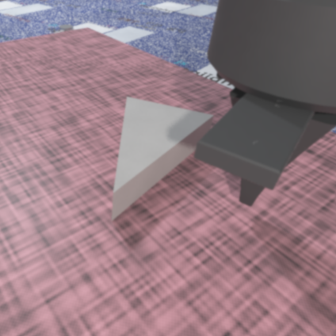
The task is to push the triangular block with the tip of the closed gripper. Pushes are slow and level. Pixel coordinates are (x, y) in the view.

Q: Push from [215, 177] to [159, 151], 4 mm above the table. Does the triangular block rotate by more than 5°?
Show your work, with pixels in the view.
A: In the view, it goes mostly left.
The center of mass is at [152, 140]. Projected to the push's height, it's at [151, 147].
The push's line passes through the center of mass.
Pushing left, through the center of mass, slides it with almost no turn.
Answer: No.
